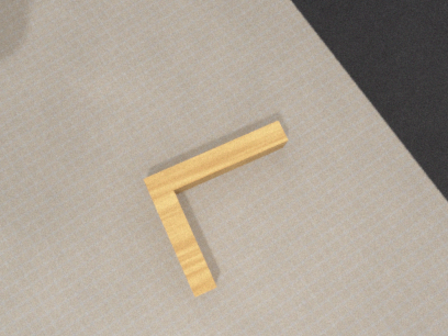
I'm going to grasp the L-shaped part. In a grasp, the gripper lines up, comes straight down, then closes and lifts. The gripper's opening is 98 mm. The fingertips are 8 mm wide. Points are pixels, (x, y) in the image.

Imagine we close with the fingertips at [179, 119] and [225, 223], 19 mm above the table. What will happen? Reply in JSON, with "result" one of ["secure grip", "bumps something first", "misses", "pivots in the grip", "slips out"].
{"result": "secure grip"}
